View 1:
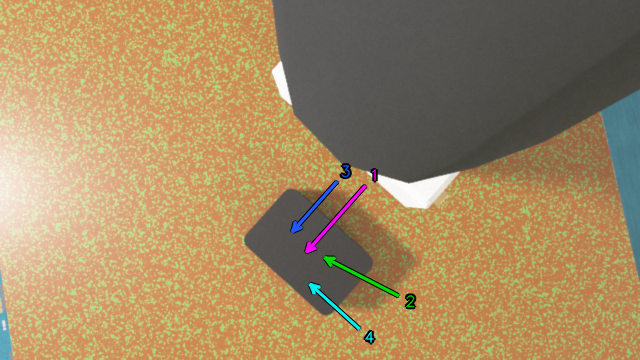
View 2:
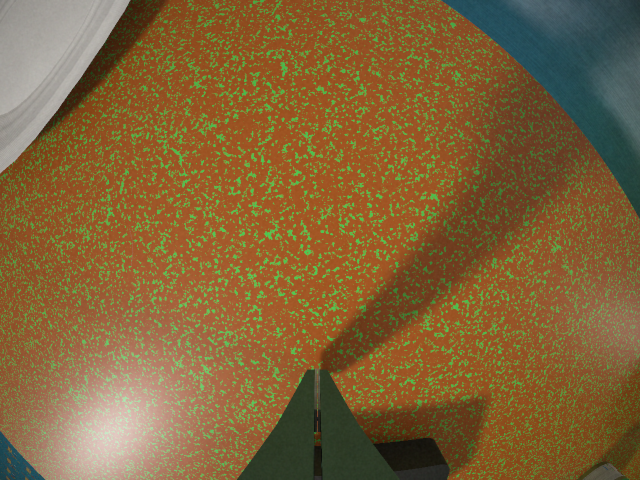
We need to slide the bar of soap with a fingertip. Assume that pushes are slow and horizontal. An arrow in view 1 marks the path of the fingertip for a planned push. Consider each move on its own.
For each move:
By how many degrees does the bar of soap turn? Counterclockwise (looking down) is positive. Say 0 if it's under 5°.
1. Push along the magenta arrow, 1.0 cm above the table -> 0
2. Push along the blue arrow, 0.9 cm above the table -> 24
